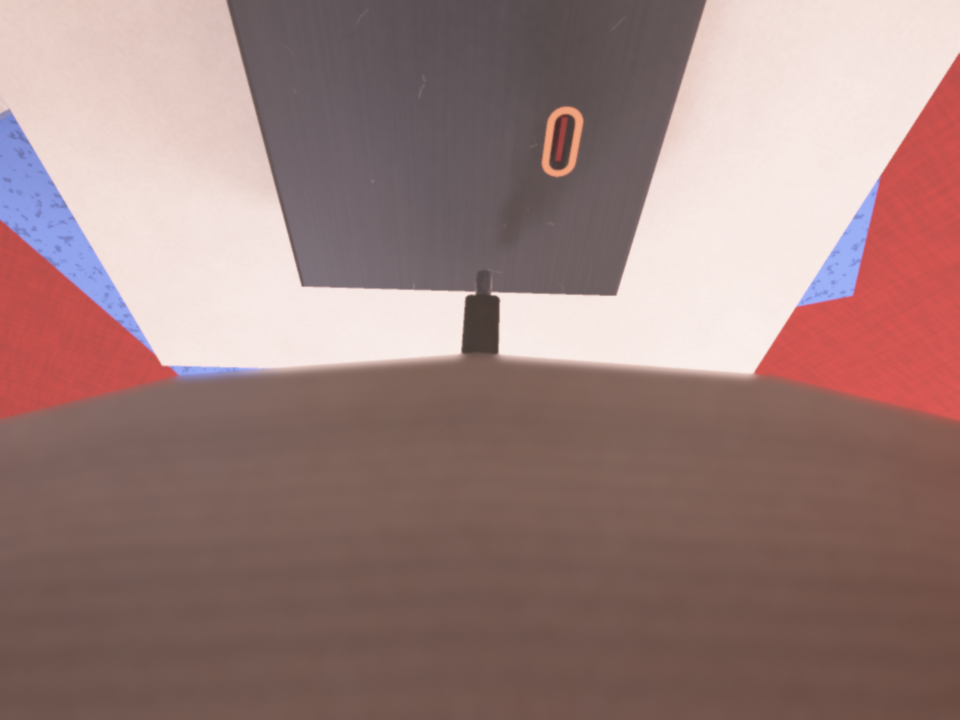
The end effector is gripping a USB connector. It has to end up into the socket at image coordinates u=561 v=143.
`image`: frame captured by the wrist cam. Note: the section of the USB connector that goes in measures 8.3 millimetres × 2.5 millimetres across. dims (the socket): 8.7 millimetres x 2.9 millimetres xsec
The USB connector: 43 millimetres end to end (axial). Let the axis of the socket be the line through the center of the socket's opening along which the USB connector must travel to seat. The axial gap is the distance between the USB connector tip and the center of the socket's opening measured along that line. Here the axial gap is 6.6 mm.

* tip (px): (484, 288)
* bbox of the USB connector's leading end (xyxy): [476, 269, 492, 305]
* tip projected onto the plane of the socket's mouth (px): (483, 260)

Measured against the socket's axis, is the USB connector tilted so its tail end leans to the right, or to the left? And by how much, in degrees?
left, 2.2 degrees

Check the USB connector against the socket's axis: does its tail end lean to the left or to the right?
left

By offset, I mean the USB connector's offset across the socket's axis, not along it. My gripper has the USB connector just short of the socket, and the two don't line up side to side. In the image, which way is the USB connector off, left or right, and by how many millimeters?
Left, 12.9 mm

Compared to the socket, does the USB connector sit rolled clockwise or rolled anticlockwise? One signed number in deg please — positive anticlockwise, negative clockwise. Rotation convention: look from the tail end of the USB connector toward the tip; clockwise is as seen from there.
2.1

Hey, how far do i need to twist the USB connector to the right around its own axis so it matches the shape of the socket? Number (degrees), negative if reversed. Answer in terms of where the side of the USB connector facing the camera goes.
2.1

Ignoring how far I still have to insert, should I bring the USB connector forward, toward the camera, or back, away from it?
I should bring it forward.

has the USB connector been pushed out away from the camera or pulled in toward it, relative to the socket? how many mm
pushed out away from the camera, 20.3 mm
